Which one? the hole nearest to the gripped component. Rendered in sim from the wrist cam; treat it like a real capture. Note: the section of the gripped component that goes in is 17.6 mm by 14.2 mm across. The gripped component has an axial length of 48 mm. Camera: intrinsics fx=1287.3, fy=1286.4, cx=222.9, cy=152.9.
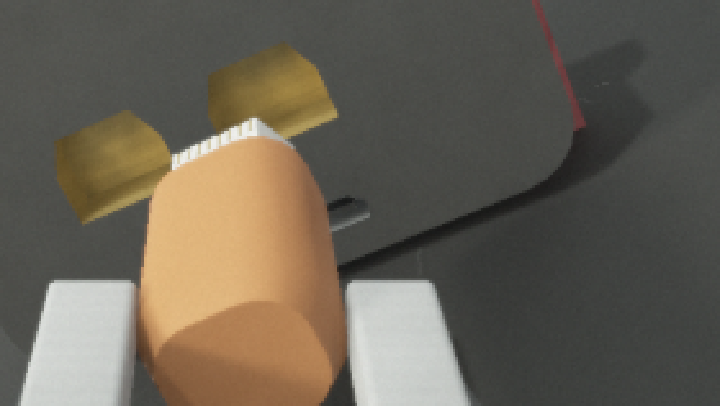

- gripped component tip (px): (238, 179)
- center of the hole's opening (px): (265, 99)
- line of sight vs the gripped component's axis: 25°
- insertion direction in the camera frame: [0.00, -0.40, 0.92]
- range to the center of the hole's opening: 19.8 cm
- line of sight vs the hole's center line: 21°
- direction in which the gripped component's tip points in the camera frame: [0.00, -0.40, 0.92]
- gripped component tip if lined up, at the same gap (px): (271, 167)
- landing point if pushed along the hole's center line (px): (236, 110)
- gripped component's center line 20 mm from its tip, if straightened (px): (239, 247)
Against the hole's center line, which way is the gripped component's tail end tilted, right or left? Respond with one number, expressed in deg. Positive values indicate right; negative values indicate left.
0
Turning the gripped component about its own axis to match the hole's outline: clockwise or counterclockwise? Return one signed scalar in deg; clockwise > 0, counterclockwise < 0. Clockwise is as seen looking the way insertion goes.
2
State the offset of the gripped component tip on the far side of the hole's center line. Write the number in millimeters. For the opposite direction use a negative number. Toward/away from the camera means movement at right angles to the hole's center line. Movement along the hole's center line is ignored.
1.5
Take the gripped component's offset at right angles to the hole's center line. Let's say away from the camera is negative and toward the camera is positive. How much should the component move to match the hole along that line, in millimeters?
+1.5 mm
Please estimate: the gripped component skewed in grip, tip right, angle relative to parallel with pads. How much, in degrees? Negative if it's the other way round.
0
